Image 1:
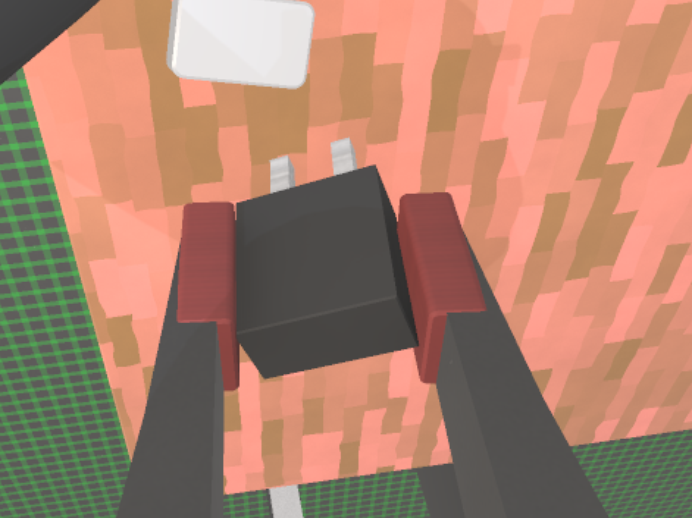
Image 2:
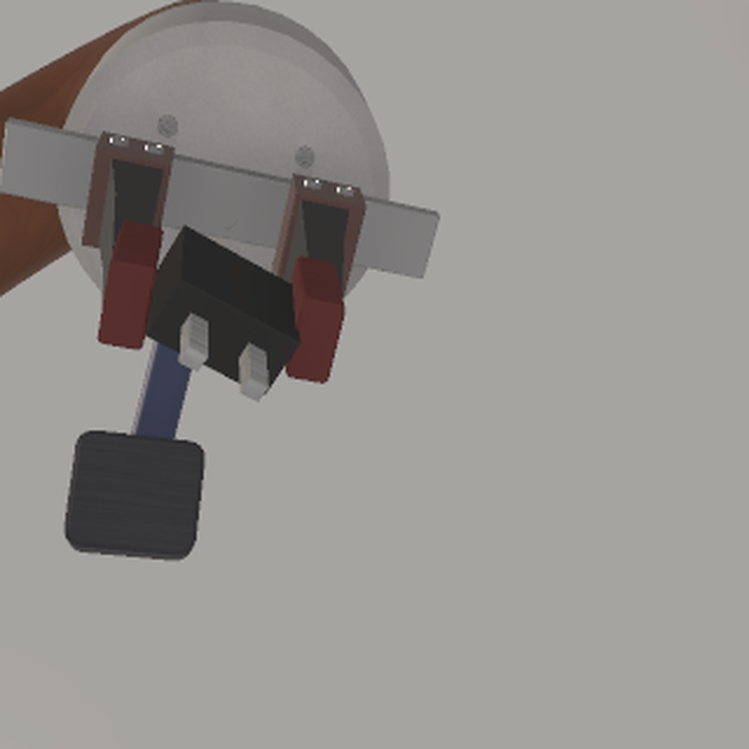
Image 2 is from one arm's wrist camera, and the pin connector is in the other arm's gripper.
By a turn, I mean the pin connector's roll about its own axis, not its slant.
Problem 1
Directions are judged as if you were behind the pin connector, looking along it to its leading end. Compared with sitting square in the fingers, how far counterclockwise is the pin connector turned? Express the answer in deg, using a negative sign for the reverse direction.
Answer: 19

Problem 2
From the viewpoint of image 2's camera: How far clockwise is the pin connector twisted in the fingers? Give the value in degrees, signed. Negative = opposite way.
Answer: 19

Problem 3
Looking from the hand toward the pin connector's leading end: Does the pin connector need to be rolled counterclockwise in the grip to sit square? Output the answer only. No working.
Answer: No
